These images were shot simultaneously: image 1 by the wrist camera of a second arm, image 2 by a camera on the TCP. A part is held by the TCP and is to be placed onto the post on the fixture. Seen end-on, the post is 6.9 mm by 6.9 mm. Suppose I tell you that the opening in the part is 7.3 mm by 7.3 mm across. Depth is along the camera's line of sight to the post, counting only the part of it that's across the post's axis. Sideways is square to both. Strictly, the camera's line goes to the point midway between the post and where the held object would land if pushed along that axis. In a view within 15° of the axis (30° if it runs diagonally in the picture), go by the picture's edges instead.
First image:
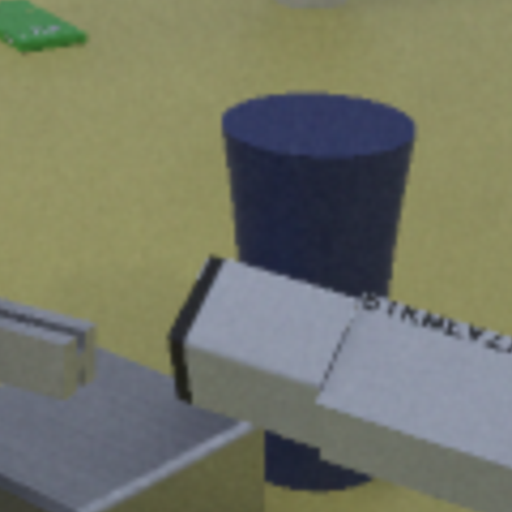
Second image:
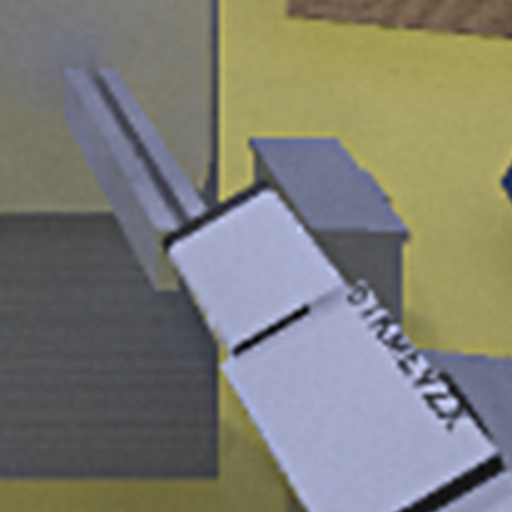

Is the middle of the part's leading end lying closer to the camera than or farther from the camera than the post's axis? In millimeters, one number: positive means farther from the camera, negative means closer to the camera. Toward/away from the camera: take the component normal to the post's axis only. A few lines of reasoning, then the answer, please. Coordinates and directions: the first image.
The first image: leading end at (193, 326), post at (80, 361)
The second image: leading end at (237, 254), post at (187, 259)
Let g be the gap along the axis, d the offset away from the first image's camera, and s the offset downward in the first image
s ≈ -7.0 mm
In the first image it looks 11.2 mm out along the axis: 0.88 g + 0.47 d + 0.01 s = 11.2
In the second image it looks 4.6 mm across the axis (right is positive): 0.52 d - 0.85 s = 4.6
Solving: g = 14.2 mm, d = -2.6 mm
Answer: -2.6

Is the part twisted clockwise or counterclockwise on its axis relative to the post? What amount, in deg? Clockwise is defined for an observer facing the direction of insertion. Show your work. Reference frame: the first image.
Across its leading end, its midline runs from (170, 370) to (214, 284)
Matched to the post, that would run from (171, 348) to (213, 305)
So it's rolled about 30° counterclockwise
Answer: counterclockwise, 30°

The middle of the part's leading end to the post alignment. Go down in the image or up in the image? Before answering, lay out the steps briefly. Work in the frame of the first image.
Leading end at (193, 326), post at (80, 361)
Gap along the axis ≈ 14.1 mm
Pushed straight on, it lands at (85, 299)
Its miss has a component of 62.0 px up in the image
Scale that way ≈ 8.89 px/mm
Offset = 62.0 / 8.89 = 7.0 mm
Answer: down

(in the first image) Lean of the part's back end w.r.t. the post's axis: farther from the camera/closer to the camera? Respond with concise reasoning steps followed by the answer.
If it were straight, the part would be seen about 65° from end-on
It's seen about 73° from end-on
Its back end leans 73 - 65 = 8° farther from the camera, so its leading end points closer to the camera
Answer: farther

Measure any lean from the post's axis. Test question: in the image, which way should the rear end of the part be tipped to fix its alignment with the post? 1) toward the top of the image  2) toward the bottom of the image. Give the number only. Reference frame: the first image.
1

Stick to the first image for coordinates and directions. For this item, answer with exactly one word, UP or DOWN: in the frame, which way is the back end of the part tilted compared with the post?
DOWN
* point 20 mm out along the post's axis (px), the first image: (234, 404)
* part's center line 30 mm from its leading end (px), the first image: (453, 411)
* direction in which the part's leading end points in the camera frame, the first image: [-0.89, -0.21, 0.41]
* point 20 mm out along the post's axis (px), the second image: (245, 358)
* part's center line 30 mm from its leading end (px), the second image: (383, 464)
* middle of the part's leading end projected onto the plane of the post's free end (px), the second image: (197, 192)
